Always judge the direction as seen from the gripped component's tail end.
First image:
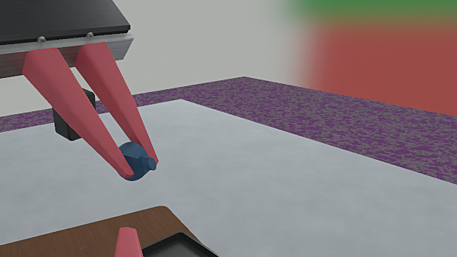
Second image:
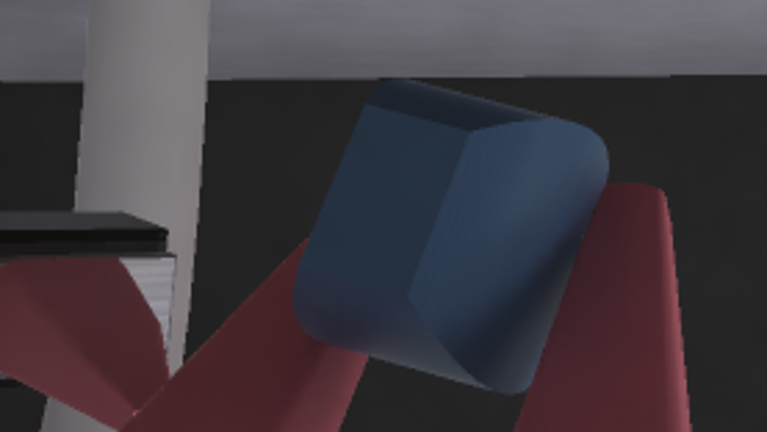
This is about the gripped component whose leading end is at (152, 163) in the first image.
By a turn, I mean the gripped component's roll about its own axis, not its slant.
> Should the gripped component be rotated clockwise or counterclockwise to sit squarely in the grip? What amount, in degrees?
17° counterclockwise
